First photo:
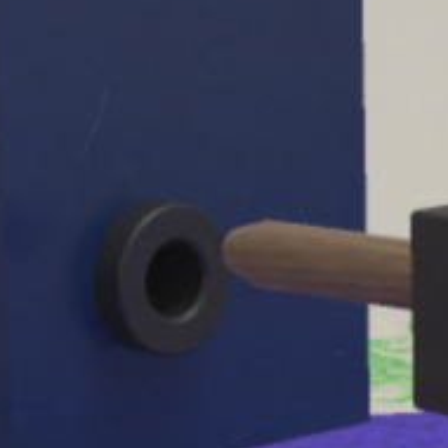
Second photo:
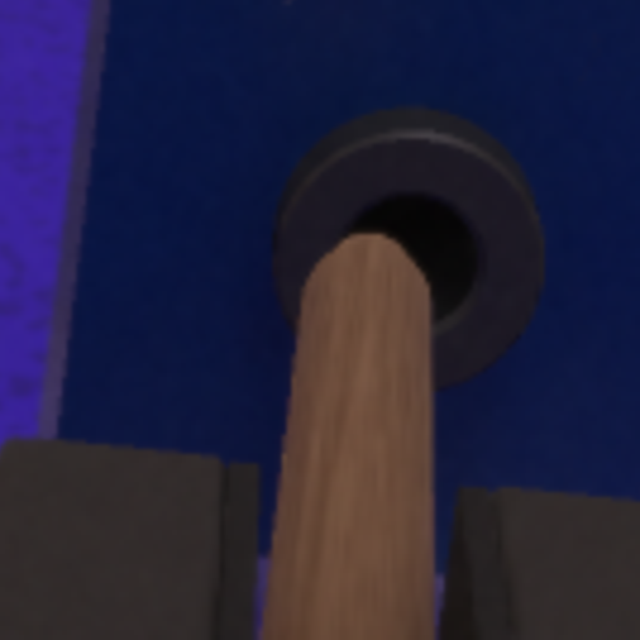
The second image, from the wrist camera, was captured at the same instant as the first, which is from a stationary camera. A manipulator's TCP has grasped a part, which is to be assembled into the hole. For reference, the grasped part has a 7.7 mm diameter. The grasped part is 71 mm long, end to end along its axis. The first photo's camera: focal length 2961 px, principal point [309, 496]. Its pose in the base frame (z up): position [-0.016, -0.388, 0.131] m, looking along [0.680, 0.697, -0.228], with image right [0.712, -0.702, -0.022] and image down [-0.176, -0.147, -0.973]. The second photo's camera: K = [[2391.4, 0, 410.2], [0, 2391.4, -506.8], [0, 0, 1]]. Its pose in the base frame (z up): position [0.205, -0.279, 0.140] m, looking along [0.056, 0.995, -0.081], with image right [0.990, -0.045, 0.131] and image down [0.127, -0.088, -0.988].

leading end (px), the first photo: [239, 250]
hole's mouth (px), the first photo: [177, 280]
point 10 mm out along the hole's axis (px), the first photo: [233, 288]
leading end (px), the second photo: [368, 274]
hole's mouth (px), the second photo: [409, 265]
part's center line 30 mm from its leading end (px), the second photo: [354, 523]
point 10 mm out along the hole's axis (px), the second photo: [416, 329]
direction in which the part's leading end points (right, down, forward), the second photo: [0.01, -0.08, 1.00]
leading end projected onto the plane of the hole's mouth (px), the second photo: [362, 180]
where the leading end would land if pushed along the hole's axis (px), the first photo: [151, 239]

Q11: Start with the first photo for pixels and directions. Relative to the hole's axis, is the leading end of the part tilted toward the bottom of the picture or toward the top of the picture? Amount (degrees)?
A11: 0°

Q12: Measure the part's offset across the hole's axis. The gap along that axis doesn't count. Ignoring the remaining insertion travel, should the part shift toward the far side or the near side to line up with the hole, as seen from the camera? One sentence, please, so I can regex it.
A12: It should shift toward the far side.

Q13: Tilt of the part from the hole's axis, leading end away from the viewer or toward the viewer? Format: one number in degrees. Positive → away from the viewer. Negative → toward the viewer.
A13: 3

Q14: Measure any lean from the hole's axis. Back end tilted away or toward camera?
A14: toward

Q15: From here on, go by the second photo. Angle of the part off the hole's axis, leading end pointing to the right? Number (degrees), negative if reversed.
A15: 3

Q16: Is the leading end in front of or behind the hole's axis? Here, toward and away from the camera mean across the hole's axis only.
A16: in front

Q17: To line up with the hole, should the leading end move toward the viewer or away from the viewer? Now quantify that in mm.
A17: away, 6.2 mm
